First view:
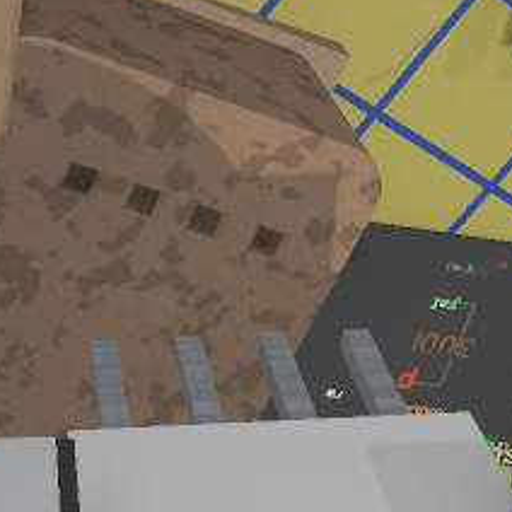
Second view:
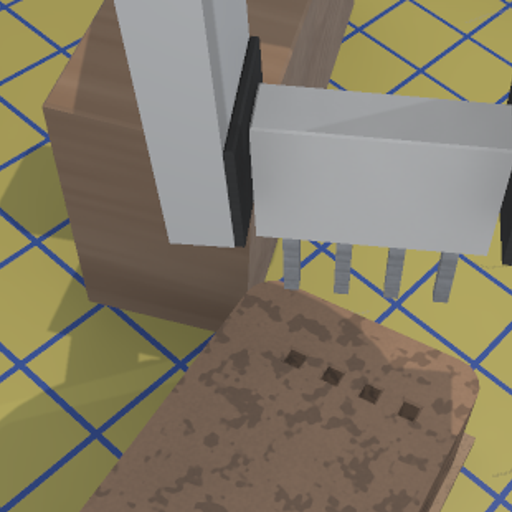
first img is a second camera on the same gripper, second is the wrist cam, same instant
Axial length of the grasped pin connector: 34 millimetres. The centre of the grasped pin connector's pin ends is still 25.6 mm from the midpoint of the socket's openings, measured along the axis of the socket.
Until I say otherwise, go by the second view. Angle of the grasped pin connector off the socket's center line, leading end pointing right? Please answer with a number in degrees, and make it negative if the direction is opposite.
+1
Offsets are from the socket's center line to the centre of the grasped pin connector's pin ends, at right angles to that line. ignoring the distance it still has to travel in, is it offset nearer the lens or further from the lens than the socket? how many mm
further from the lens, 1.5 mm
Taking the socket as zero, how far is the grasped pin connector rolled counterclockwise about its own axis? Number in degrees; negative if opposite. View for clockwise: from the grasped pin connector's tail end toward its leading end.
+23
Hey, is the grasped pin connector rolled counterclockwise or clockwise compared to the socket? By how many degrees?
23° counterclockwise
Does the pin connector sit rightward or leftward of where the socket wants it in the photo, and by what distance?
Rightward, 0.8 mm
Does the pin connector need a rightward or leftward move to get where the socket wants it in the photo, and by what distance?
Leftward, 0.8 mm
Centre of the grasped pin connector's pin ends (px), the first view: [229, 345]
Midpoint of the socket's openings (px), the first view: [174, 213]
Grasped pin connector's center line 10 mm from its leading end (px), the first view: [253, 420]
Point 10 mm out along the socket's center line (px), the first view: [190, 263]
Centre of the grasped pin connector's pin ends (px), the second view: [366, 290]
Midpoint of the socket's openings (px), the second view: [351, 383]
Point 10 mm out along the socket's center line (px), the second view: [354, 352]
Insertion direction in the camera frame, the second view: [-0.06, 0.53, 0.85]
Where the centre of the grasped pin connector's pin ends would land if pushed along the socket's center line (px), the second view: [355, 376]
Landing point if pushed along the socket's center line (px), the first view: [182, 201]
